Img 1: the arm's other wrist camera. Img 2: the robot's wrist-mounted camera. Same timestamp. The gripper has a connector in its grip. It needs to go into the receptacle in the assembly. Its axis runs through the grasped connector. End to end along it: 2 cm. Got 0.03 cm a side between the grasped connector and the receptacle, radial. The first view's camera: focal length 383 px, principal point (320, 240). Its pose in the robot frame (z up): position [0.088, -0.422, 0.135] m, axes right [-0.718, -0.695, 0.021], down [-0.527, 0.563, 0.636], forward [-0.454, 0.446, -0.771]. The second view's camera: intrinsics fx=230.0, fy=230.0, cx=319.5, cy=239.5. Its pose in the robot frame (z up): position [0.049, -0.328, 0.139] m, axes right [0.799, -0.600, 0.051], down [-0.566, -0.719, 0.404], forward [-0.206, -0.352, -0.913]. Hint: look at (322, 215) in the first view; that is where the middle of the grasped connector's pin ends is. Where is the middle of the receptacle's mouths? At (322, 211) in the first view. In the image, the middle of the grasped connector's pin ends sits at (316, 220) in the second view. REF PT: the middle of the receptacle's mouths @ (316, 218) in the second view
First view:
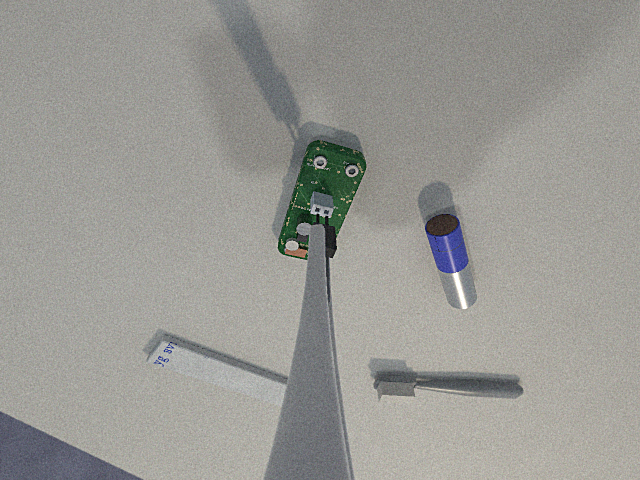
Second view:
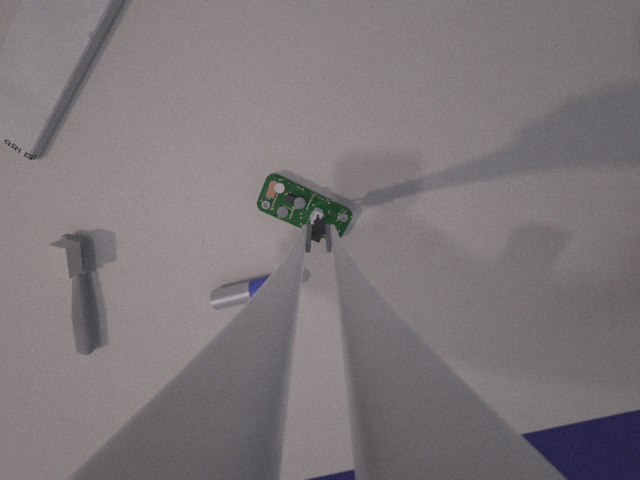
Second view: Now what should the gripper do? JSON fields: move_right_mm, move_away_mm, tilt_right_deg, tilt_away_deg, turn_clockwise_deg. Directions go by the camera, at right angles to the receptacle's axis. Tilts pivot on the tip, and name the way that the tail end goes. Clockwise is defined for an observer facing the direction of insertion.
{"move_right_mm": 0.2, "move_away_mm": 0.1, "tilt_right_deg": 0, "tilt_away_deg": 0, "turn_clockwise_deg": 0}
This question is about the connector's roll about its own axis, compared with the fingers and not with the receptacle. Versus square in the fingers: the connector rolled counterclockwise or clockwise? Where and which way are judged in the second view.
Clockwise
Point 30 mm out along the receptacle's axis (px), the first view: (324, 265)
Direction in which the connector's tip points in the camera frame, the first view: [-0.02, -0.64, 0.77]
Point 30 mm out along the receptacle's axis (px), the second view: (319, 240)
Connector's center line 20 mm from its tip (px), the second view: (318, 234)
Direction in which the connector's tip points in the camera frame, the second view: [-0.05, -0.40, 0.91]
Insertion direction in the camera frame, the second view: [-0.05, -0.40, 0.91]
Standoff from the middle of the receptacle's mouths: 2.8 mm
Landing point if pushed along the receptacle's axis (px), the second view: (316, 218)
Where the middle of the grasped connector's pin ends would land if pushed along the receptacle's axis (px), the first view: (321, 211)
